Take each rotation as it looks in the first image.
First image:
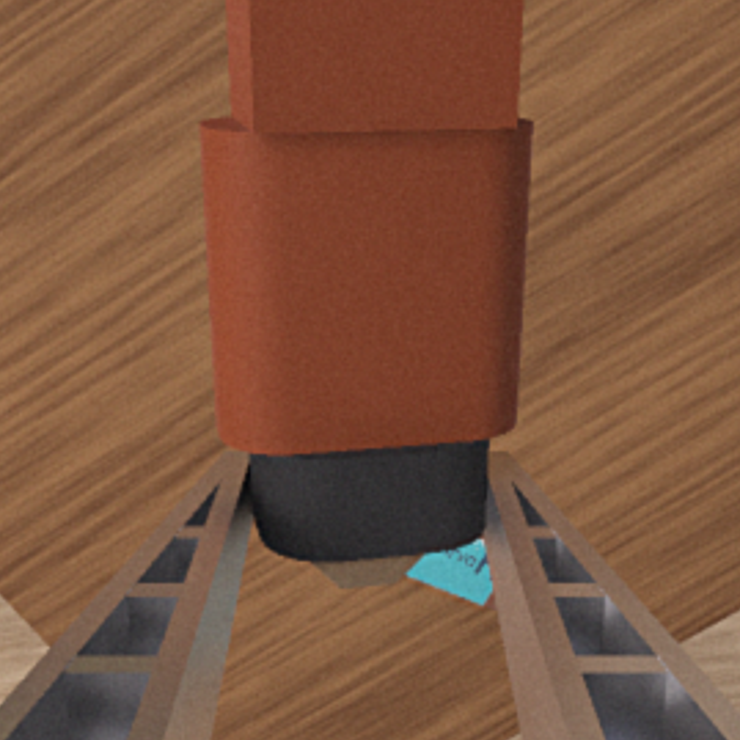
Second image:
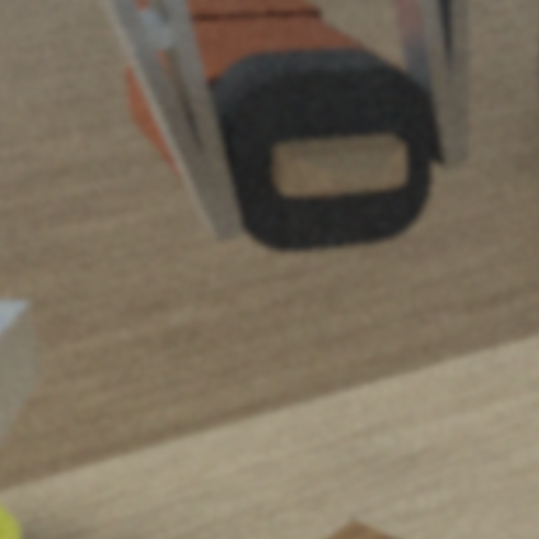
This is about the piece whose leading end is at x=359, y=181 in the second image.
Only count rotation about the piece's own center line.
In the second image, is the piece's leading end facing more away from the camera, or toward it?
Toward
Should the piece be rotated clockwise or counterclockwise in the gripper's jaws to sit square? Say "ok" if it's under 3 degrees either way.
Clockwise
